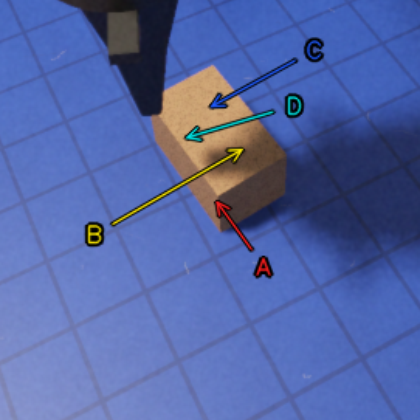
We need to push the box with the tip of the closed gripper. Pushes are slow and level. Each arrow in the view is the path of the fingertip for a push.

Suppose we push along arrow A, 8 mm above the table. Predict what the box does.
It slides, and turns clockwise by about 15° (seen from above).
